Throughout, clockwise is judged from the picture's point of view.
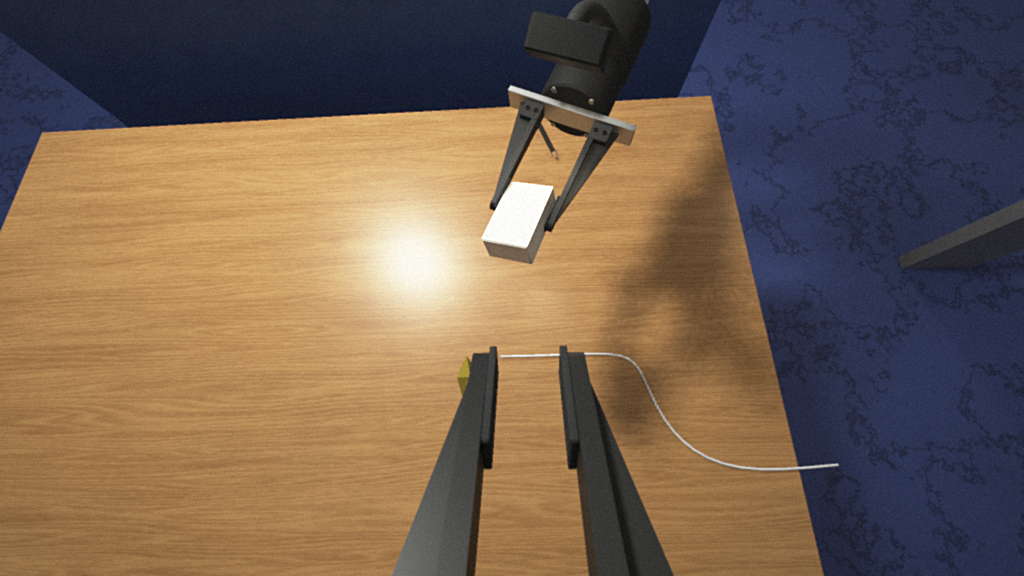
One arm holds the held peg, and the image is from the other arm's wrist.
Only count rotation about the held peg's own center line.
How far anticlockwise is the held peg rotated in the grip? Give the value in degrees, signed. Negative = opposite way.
14
